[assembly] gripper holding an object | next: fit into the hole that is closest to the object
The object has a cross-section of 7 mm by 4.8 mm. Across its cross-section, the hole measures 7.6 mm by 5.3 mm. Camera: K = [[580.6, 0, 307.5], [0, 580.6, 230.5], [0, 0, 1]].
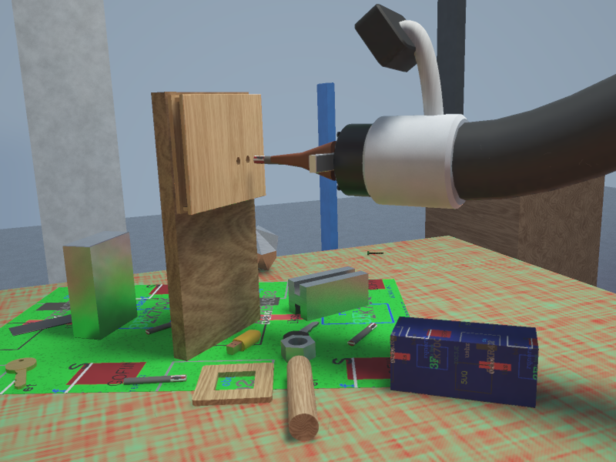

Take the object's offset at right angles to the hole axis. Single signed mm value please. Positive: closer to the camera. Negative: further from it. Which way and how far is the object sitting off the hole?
-2.5
